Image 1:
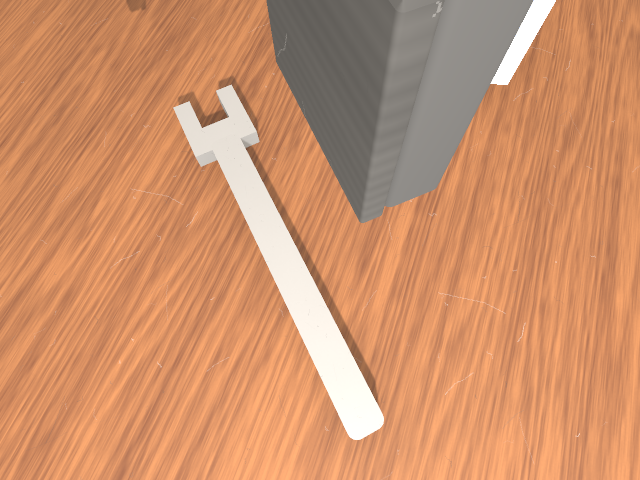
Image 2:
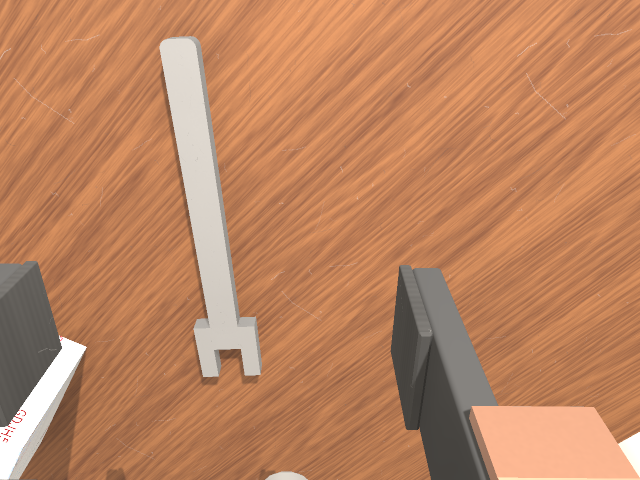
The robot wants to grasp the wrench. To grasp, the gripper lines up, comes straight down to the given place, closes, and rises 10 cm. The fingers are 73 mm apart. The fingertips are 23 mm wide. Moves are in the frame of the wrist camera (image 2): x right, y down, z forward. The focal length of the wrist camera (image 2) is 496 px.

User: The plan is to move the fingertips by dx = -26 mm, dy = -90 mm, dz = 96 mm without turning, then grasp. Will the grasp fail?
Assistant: No.

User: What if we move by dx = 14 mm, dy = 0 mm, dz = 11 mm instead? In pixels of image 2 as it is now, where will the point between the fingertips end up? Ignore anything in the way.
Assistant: [291, 301]

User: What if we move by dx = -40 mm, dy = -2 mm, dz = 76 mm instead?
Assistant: [155, 275]
